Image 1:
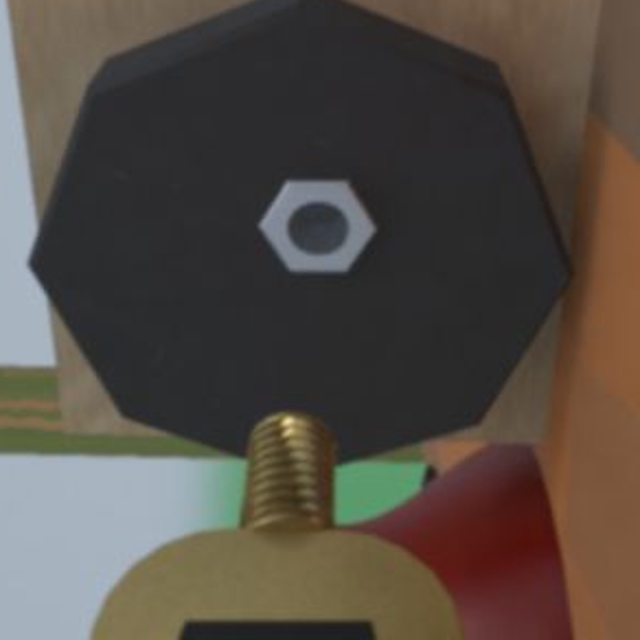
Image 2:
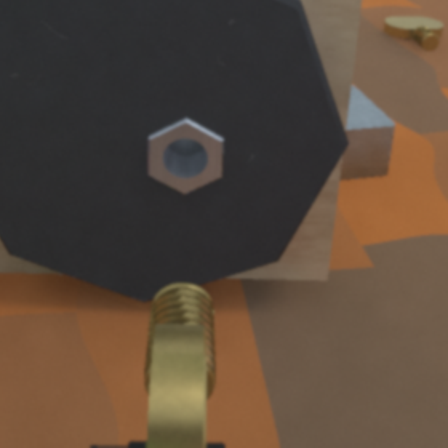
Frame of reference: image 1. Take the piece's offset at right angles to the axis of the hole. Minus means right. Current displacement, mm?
2 mm
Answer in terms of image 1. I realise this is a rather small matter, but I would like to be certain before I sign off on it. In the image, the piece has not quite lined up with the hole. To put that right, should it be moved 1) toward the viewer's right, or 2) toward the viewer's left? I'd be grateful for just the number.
1
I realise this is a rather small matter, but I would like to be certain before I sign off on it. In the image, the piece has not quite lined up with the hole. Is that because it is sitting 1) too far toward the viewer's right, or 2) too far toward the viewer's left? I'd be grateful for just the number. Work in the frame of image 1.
2
